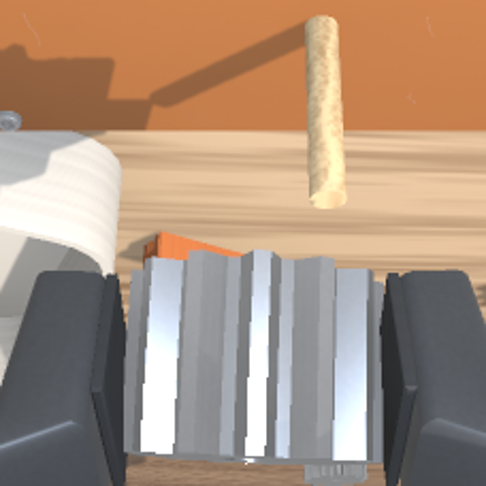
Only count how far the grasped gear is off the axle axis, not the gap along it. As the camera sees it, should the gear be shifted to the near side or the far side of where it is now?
the far side

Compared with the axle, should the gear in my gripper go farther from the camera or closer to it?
It should go farther from the camera.

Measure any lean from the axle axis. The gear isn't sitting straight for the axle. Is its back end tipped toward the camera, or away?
Away

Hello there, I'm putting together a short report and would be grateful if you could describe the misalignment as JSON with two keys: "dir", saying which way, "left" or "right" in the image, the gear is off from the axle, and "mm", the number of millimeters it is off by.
{"dir": "left", "mm": 10}

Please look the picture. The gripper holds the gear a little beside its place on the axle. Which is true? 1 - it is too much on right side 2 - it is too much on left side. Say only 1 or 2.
2

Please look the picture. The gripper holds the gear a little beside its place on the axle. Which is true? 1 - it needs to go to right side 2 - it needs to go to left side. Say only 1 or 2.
1

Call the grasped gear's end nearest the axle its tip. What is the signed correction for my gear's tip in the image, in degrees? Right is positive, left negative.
-3°

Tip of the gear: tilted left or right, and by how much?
Right by 3°
